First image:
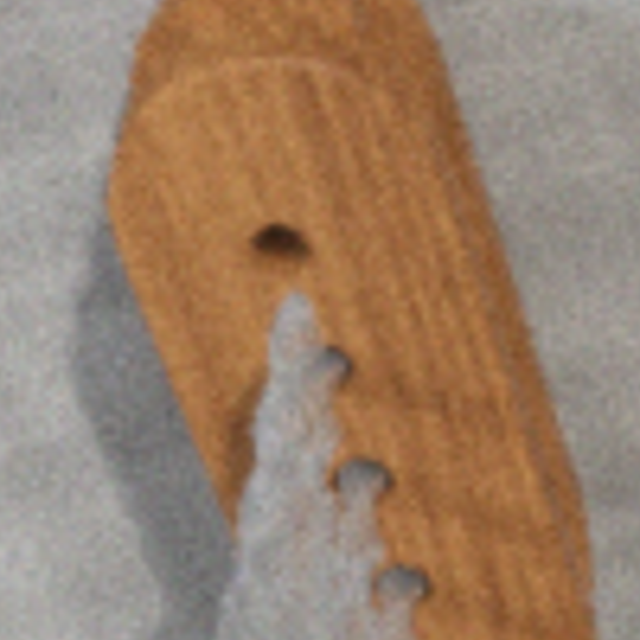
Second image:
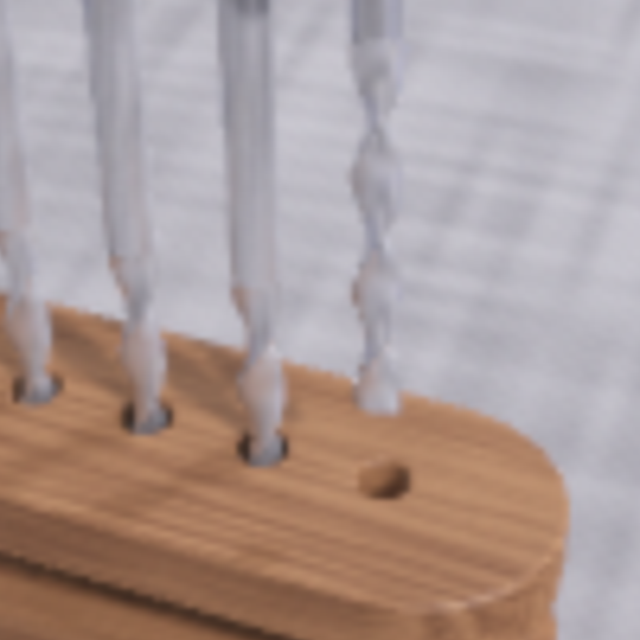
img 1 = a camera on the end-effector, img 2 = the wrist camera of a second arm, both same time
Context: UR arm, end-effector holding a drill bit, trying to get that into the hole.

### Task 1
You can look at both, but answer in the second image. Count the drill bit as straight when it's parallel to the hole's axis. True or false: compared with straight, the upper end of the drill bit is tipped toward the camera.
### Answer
False
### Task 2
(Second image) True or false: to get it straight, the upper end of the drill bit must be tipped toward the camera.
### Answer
True
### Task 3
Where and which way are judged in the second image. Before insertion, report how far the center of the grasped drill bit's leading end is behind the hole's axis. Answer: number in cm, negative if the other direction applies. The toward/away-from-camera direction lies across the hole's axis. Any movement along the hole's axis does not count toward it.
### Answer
-0.20
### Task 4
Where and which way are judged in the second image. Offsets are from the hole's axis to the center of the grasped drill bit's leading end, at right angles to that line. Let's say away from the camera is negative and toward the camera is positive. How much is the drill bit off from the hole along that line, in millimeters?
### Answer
+2.0 mm
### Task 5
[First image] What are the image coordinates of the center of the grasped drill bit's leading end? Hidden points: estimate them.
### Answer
(302, 314)
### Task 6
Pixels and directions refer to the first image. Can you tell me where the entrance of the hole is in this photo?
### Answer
(278, 253)
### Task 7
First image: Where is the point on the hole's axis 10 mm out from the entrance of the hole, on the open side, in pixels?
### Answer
(270, 329)
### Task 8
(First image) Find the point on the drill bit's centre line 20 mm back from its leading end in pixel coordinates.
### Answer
(273, 497)
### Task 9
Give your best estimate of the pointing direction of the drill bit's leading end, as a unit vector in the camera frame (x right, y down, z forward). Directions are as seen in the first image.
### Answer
[0.00, -0.52, 0.85]
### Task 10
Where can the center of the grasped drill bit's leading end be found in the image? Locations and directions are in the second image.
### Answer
(374, 405)
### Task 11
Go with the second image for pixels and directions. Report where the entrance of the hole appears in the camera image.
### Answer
(382, 479)
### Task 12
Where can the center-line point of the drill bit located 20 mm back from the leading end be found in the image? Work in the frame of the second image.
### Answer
(376, 169)
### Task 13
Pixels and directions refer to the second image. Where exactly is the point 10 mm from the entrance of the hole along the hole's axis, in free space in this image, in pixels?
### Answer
(384, 378)
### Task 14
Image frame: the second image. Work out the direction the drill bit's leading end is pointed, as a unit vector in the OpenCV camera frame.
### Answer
[0.05, 0.65, 0.76]
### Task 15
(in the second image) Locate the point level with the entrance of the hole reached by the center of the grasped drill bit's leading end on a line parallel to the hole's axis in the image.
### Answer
(373, 497)
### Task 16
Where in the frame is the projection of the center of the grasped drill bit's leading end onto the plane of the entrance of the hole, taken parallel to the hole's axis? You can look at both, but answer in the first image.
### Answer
(308, 245)
